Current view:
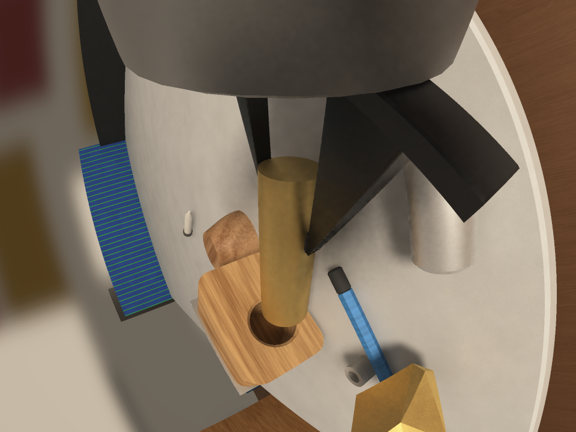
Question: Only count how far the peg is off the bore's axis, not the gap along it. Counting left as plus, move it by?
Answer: 3 mm

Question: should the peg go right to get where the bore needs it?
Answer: no

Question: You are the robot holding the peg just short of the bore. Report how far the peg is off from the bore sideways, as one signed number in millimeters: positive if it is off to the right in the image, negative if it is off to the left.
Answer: +3 mm

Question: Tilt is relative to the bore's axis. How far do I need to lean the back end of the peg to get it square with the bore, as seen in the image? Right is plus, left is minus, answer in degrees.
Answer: 14°

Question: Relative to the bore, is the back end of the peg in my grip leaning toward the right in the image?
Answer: No

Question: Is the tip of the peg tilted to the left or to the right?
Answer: The tip is tilted to the right.

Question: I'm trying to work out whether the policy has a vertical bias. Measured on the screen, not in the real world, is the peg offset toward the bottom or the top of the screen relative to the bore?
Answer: Top

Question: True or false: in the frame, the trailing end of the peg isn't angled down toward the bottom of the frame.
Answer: True
